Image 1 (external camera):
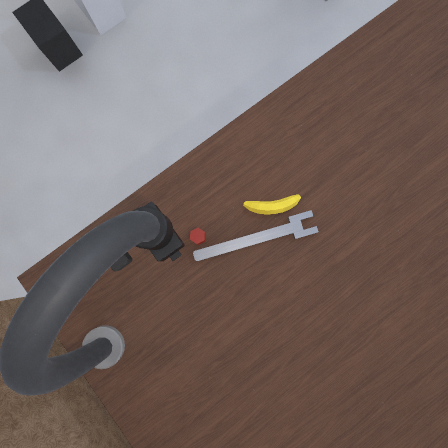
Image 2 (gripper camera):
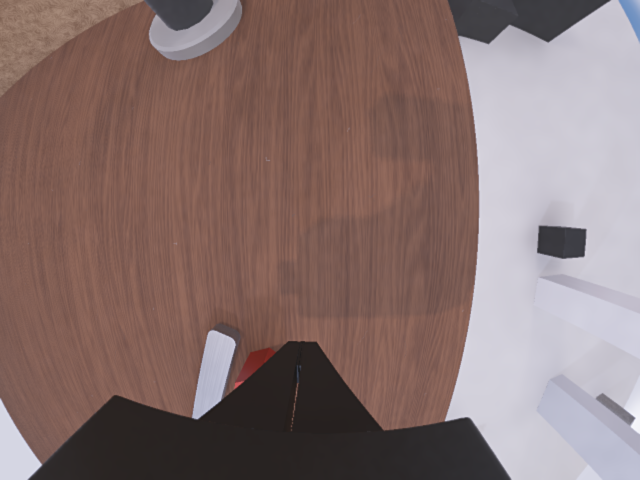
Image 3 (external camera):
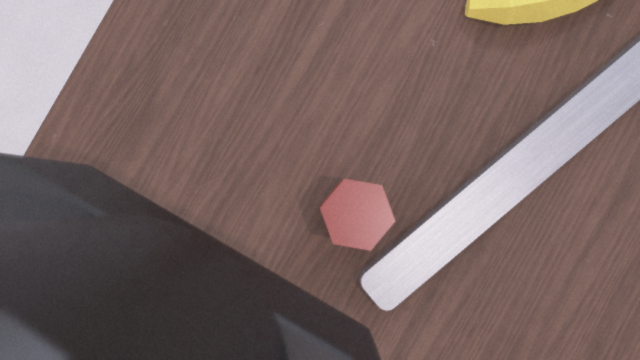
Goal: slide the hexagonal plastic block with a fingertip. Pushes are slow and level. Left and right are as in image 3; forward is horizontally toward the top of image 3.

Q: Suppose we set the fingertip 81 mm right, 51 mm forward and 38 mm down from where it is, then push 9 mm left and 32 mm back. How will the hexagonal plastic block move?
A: It slides, and turns clockwise by about 40° (seen from above).
